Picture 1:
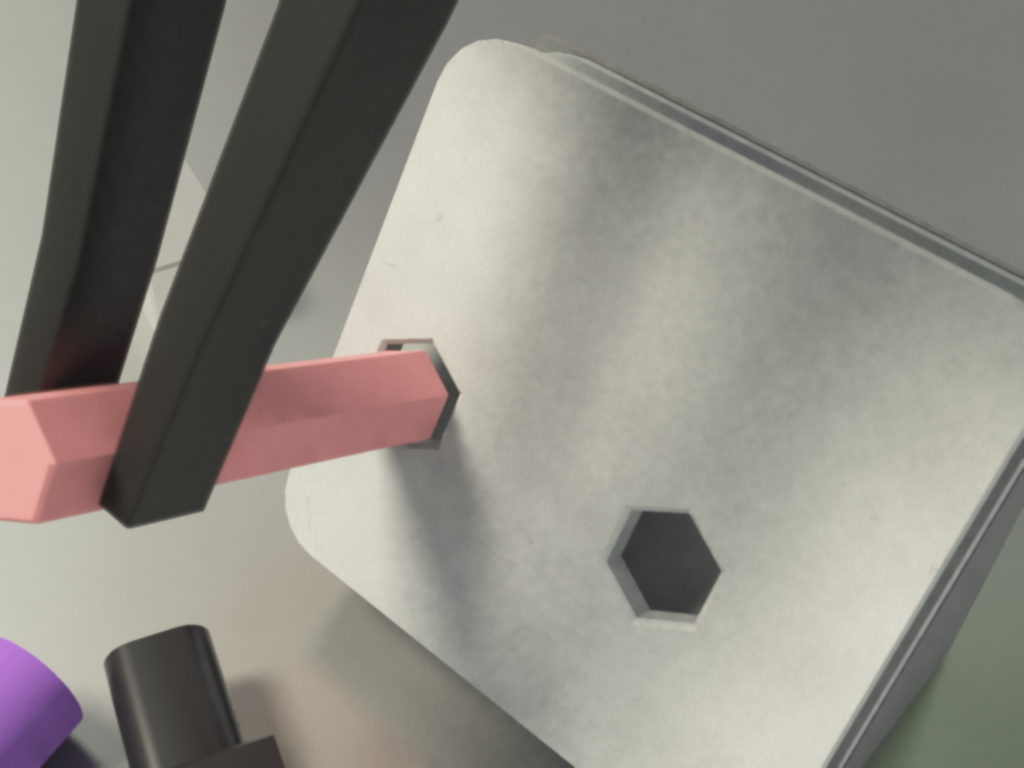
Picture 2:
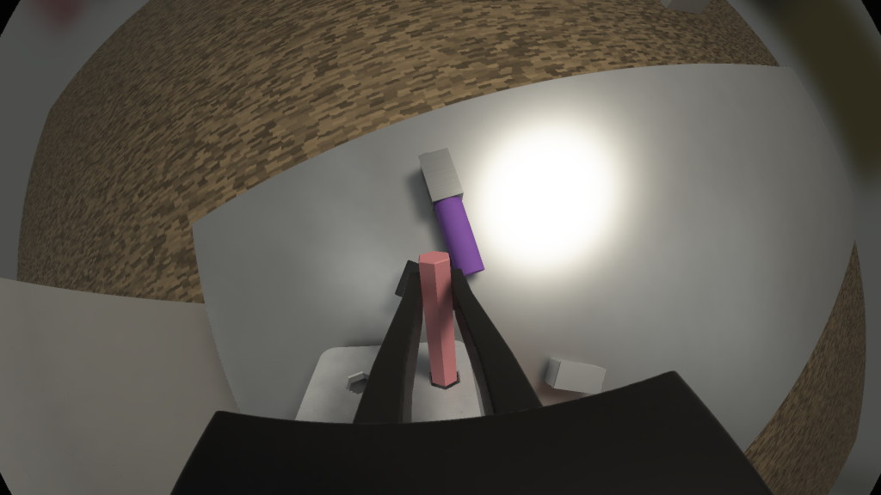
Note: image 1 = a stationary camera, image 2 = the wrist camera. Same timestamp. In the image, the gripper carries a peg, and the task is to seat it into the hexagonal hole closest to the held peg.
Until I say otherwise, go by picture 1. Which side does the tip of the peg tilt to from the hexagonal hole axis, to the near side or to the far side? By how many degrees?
0°
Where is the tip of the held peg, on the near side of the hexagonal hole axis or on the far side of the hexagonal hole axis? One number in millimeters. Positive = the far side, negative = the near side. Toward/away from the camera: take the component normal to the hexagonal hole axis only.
0
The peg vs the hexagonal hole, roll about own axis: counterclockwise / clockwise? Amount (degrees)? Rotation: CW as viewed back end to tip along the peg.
0°
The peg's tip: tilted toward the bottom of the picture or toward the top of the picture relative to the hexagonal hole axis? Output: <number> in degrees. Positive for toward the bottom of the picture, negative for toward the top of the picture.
0
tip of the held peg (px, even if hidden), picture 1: (409, 394)
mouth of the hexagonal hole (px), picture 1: (410, 394)
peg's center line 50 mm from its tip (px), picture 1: (217, 426)
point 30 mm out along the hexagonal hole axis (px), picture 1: (304, 412)
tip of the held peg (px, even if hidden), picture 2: (444, 377)
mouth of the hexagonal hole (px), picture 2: (444, 377)
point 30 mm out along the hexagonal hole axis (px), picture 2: (441, 343)
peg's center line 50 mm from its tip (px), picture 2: (439, 317)
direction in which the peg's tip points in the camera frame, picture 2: [0.07, 0.93, 0.36]
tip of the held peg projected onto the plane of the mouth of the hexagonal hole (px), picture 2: (444, 377)
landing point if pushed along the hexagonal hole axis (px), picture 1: (410, 393)
